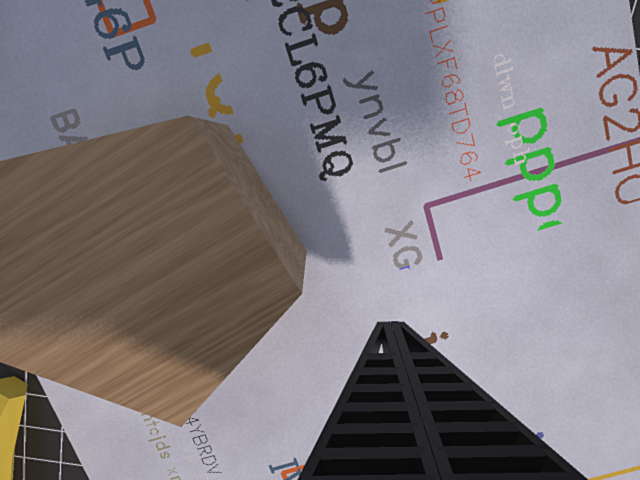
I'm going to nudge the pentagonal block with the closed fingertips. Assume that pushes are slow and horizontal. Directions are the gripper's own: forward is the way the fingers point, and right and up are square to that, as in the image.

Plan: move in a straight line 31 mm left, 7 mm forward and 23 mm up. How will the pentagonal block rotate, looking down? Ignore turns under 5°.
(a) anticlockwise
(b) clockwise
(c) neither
a

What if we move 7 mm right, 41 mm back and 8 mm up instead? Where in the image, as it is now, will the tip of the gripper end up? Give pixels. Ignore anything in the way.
(464, 450)

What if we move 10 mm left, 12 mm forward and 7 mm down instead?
(348, 321)
